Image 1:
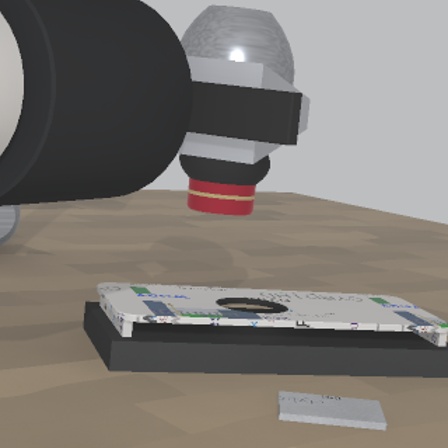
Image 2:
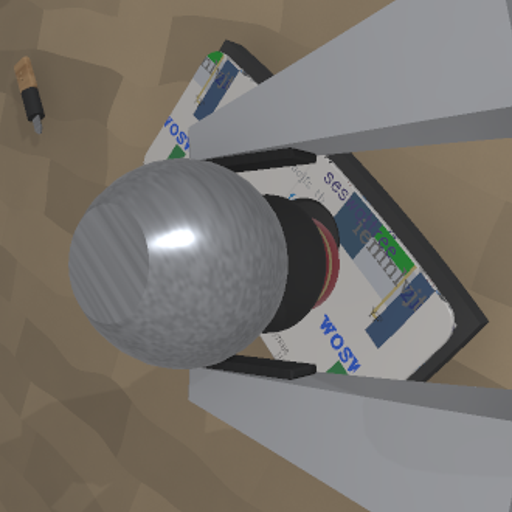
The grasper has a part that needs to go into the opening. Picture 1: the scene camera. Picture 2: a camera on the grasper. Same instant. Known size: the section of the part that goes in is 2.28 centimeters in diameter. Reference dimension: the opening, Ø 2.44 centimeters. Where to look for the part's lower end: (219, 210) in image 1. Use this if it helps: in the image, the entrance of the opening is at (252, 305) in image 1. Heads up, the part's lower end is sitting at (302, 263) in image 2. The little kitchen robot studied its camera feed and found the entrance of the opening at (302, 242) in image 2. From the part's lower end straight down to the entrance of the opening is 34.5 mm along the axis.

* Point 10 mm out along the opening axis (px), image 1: (254, 277)
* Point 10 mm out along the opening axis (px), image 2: (285, 241)
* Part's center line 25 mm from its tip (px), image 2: (245, 263)
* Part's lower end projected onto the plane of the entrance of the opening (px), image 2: (360, 263)
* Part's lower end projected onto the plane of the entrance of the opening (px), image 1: (209, 309)

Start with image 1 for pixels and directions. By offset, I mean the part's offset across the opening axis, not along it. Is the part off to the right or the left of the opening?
It's off to the left.

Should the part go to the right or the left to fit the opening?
It should go to the right.

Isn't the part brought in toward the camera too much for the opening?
Yes

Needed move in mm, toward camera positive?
-15.2 mm
